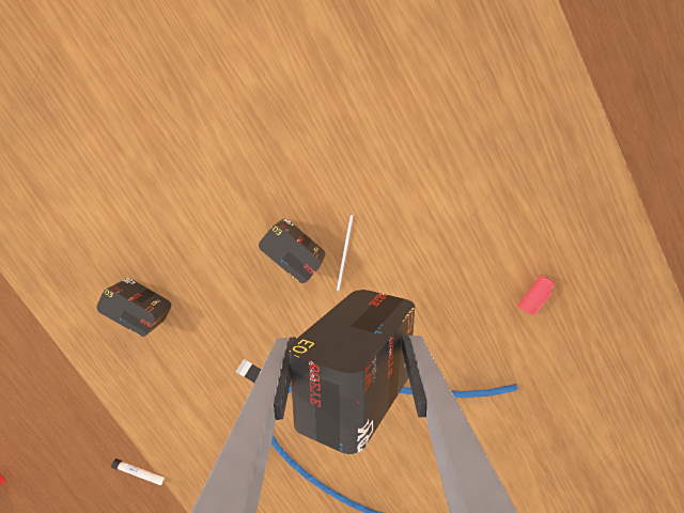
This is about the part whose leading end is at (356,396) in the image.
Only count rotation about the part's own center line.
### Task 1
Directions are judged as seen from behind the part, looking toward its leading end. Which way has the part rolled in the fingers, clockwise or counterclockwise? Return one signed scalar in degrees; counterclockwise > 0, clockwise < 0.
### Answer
-29
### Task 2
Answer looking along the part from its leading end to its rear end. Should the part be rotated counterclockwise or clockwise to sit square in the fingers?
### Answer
Clockwise
